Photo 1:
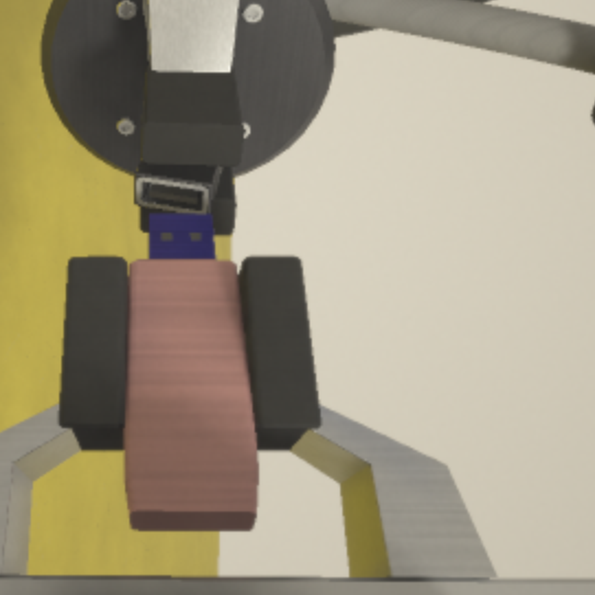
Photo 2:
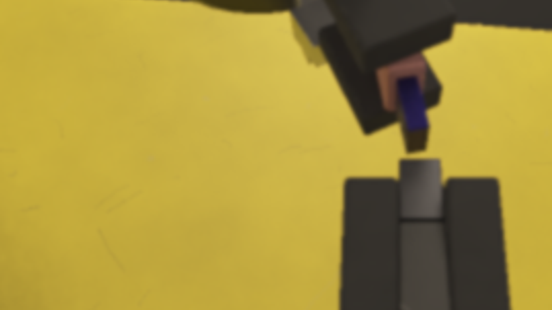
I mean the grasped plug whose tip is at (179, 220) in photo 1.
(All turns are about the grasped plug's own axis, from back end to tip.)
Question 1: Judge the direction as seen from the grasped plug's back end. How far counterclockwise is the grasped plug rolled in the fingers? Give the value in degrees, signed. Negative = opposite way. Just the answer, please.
0

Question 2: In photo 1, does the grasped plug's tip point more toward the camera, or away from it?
Away

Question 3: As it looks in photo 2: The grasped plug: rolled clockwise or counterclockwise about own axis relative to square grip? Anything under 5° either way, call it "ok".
ok
